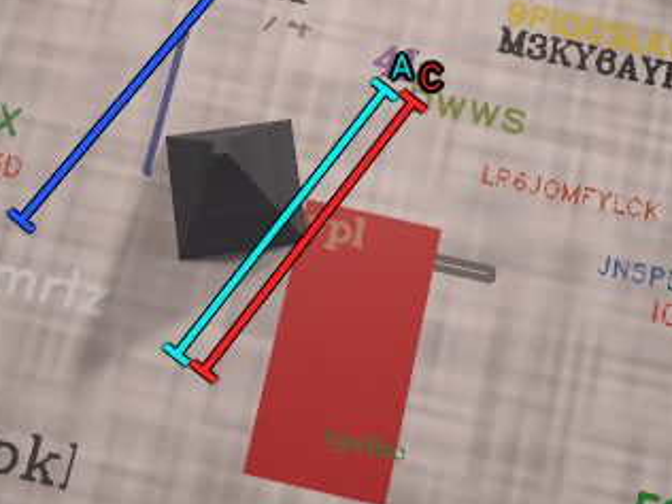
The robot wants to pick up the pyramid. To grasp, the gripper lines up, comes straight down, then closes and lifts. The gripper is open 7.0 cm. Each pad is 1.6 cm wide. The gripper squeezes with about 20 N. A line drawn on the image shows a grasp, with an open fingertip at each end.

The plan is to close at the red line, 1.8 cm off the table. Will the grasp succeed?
No
